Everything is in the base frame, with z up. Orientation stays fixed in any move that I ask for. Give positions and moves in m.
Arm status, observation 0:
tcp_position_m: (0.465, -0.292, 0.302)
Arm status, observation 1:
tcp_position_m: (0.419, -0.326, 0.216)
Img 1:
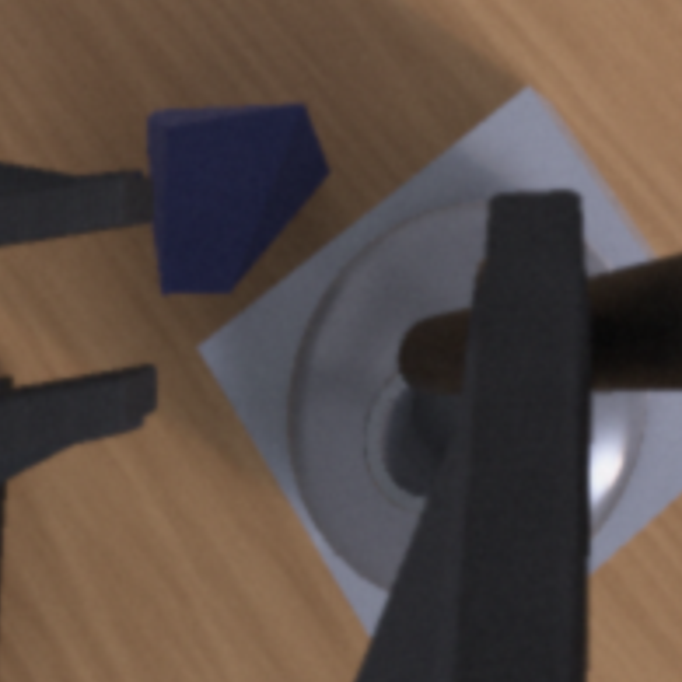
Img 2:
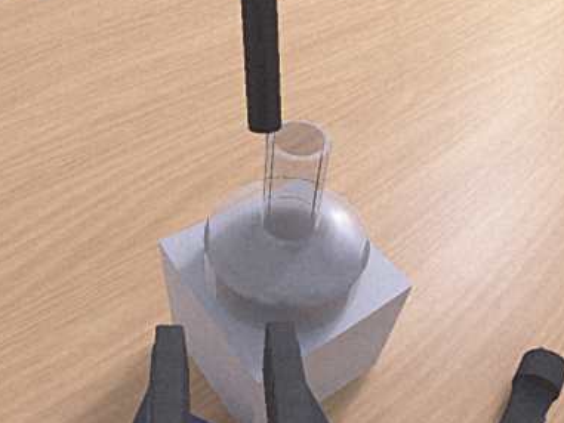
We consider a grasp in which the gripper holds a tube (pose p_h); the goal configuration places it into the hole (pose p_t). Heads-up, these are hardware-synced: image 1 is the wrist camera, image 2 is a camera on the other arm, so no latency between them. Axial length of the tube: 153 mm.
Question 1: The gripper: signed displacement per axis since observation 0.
(-0.046, -0.034, -0.086)

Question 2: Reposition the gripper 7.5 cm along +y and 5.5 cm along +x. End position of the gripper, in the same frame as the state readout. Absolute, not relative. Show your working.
Now at (0.419, -0.326, 0.216)
Move by (0.055, 0.075, 0.000)
x: 0.419 + 0.055 = 0.474
y: -0.326 + 0.075 = -0.251
z: 0.216 + 0.000 = 0.216
So: (0.474, -0.251, 0.216)
